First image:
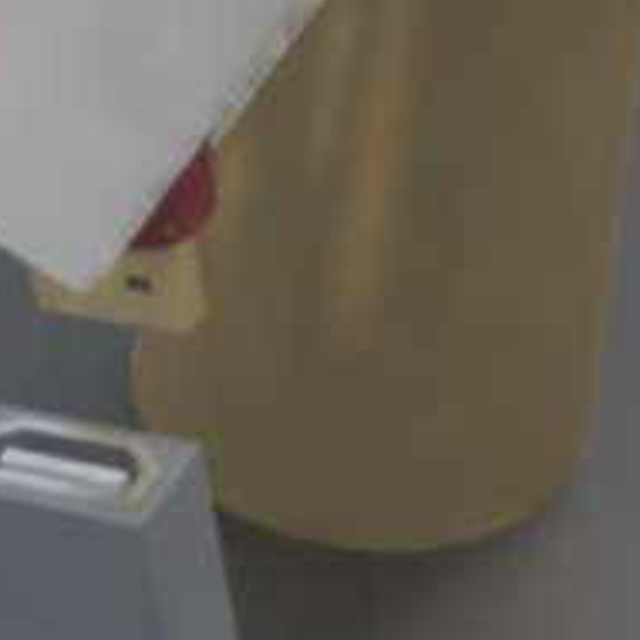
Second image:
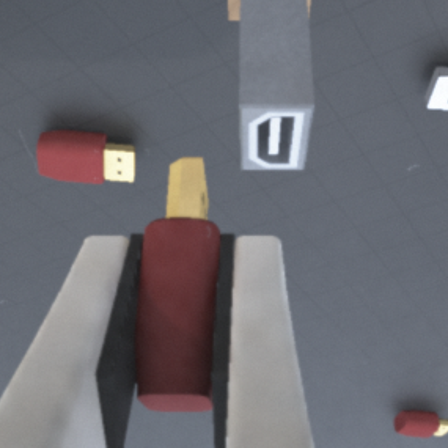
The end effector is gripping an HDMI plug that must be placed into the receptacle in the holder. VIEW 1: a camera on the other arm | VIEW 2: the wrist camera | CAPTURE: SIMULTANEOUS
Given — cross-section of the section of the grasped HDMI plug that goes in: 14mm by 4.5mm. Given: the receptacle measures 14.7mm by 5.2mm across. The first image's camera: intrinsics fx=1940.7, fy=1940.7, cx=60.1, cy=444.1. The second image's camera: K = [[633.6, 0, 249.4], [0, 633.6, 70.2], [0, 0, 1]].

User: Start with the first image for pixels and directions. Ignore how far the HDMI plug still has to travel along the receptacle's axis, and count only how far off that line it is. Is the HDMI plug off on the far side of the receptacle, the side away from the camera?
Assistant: Yes
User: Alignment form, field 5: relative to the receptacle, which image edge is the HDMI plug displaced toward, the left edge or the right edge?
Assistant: Right edge
